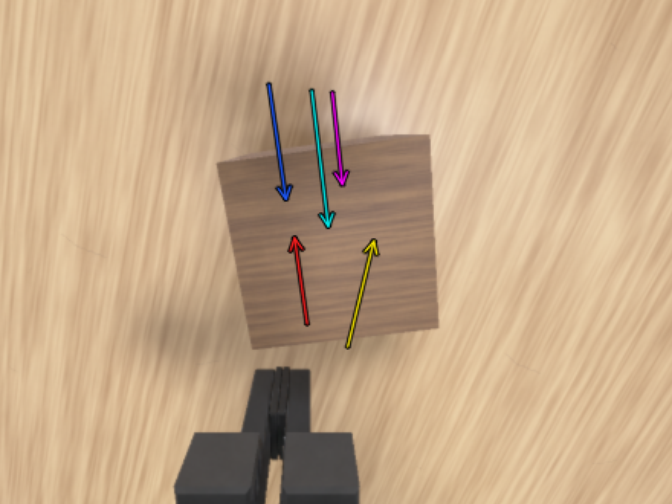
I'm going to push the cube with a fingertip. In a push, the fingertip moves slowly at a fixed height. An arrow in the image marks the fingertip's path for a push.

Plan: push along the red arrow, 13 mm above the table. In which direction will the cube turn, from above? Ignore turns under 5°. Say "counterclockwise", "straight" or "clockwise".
clockwise
